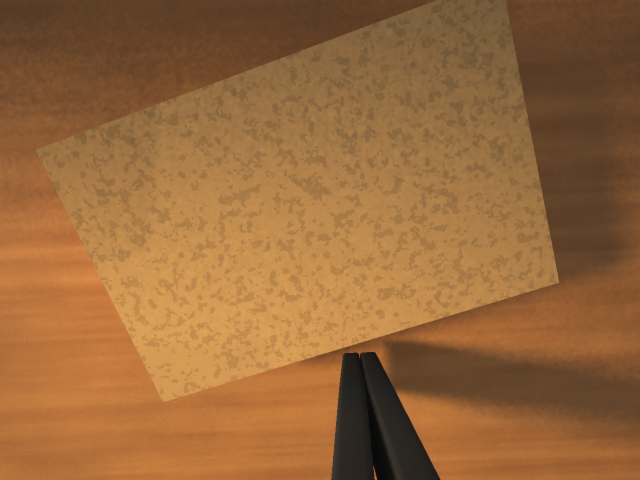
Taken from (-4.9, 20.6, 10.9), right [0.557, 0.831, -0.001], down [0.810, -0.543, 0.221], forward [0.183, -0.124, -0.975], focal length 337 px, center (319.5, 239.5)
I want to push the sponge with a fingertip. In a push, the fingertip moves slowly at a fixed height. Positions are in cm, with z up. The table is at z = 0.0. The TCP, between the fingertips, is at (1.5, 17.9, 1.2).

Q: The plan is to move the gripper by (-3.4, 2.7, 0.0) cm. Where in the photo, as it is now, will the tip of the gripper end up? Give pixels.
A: (375, 250)

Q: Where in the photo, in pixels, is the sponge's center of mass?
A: (310, 210)

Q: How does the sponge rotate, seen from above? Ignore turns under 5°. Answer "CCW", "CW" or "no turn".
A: CCW

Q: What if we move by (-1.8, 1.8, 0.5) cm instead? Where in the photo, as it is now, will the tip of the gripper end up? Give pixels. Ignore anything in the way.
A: (379, 315)
